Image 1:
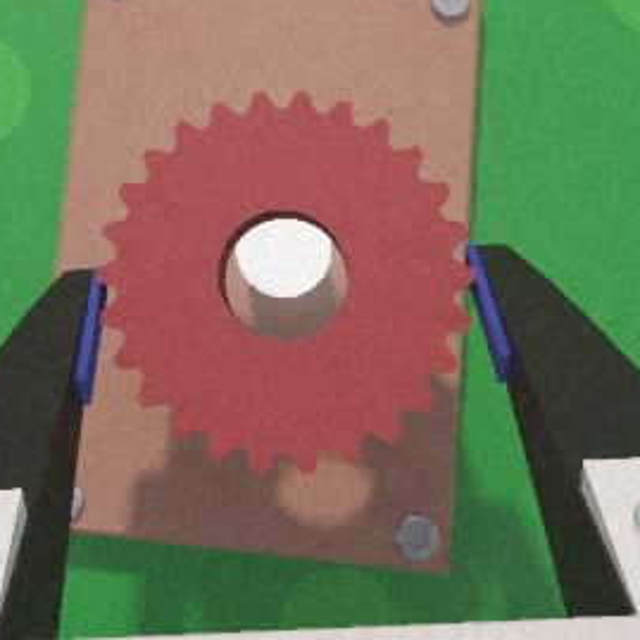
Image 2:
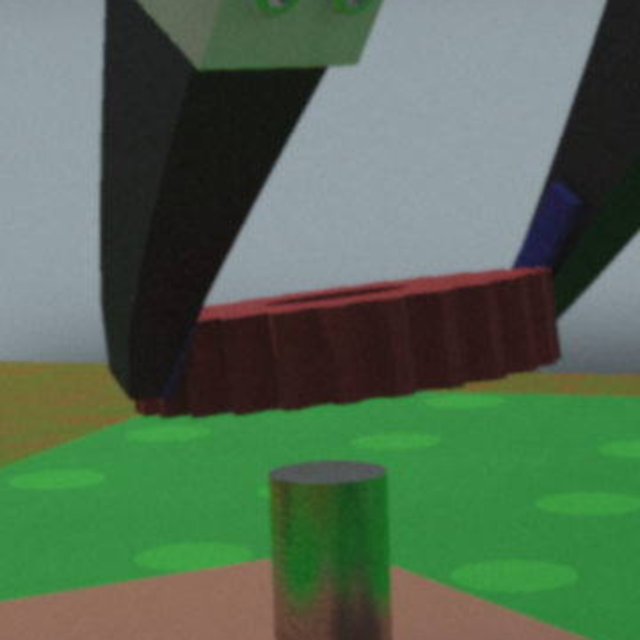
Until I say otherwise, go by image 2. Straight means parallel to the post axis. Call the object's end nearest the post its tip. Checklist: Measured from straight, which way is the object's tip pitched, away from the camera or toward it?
The tip is pitched 3° toward the camera.

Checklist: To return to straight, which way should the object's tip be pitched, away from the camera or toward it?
The tip should be pitched 3° away from the camera.

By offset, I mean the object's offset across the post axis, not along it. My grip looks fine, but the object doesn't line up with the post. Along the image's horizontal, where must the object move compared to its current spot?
To the left of it.

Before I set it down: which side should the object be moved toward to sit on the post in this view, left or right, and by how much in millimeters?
Left, 2.6 millimeters

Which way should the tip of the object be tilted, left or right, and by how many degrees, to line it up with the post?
Left, 6 degrees

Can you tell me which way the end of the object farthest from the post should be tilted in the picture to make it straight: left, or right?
Right

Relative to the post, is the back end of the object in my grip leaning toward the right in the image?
No

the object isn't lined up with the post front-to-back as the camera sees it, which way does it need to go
back, away from the camera
